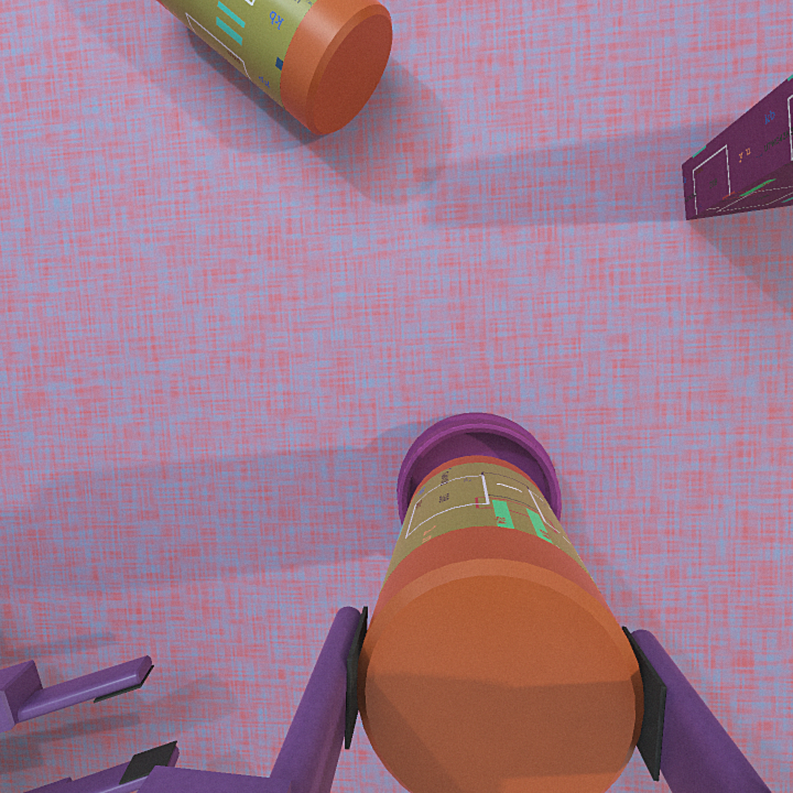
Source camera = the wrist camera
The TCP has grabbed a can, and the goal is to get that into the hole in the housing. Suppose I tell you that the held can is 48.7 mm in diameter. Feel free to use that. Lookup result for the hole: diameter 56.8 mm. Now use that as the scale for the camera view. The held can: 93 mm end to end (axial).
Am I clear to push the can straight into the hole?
Yes. It's lined up and straight, so slide it straight in.
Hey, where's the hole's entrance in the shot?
[478, 504]
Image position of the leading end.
[477, 523]
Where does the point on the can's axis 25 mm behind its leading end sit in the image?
[480, 550]
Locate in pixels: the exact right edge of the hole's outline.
[551, 493]
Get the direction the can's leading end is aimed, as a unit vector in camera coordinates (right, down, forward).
[0.12, -0.08, 0.99]
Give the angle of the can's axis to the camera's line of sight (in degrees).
18
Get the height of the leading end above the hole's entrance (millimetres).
24.7
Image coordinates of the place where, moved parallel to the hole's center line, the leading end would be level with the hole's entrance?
[474, 503]
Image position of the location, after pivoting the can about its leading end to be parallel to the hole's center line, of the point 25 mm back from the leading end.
[481, 550]
